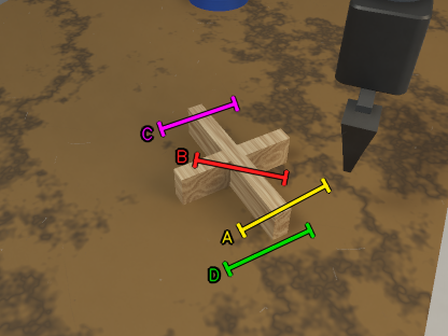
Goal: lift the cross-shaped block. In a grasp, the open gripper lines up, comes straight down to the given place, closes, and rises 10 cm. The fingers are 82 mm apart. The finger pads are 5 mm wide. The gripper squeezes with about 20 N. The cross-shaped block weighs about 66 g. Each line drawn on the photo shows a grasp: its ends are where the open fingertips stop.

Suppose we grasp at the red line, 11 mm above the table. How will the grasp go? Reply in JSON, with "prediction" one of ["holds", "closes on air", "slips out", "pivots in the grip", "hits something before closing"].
{"prediction": "holds"}
